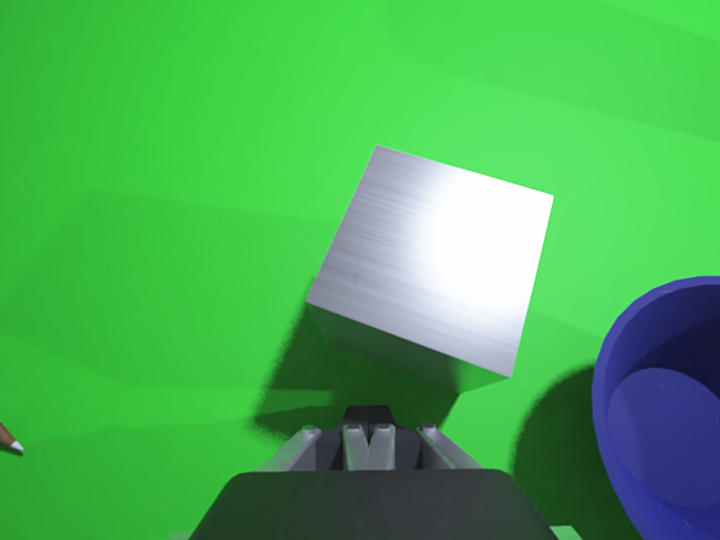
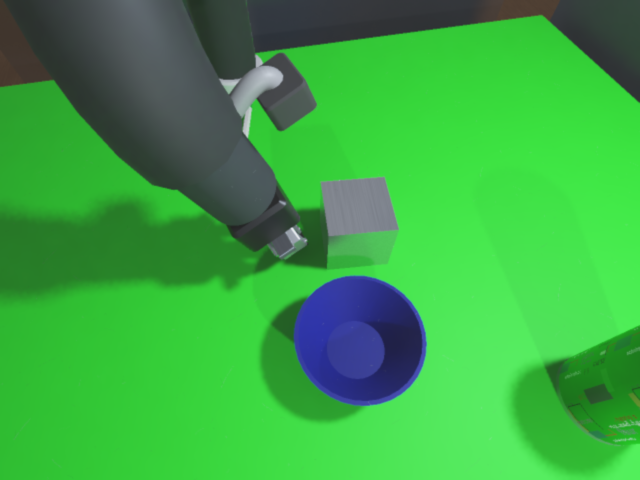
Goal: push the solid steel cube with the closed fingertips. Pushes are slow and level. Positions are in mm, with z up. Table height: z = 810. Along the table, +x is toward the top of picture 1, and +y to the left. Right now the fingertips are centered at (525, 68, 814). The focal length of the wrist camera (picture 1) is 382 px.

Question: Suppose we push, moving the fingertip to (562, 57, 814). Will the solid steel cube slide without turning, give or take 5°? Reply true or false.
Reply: true

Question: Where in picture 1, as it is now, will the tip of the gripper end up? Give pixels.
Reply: (392, 344)
